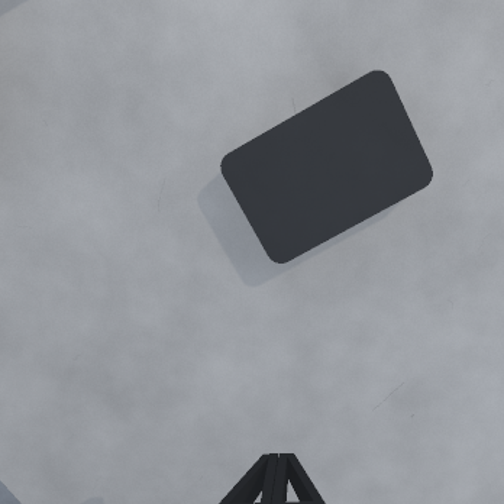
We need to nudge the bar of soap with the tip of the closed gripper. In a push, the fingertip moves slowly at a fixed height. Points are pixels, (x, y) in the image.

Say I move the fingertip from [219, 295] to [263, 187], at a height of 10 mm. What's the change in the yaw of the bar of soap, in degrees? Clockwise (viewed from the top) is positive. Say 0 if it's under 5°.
14

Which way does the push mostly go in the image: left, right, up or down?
up
